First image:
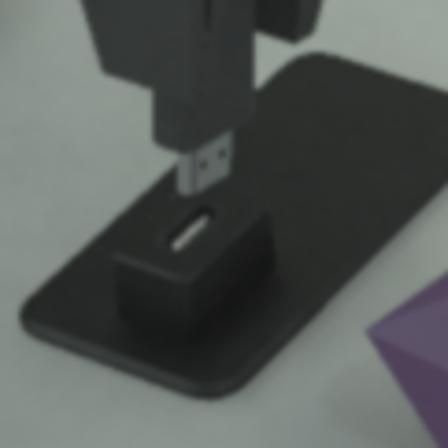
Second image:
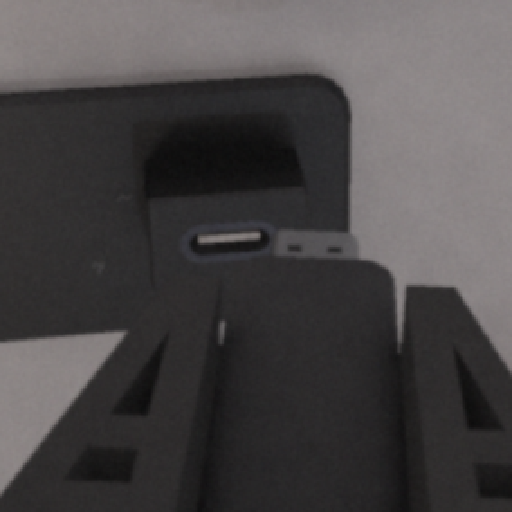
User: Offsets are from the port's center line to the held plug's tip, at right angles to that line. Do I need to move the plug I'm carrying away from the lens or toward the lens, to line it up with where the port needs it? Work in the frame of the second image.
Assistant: I need to move it away from the lens.
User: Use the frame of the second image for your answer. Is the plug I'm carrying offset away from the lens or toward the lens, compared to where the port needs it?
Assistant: It's offset toward the lens.
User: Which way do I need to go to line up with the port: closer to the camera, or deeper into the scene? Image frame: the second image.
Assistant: Deeper into the scene.
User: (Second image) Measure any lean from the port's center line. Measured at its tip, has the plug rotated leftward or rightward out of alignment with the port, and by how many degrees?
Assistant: Rightward, 10°
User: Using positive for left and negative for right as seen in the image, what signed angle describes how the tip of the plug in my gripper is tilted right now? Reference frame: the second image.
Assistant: -10°
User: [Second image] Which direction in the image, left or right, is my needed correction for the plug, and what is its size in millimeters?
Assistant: Left, 8.5 mm
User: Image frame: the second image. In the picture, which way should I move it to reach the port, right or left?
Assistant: left
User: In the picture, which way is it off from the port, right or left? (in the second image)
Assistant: right
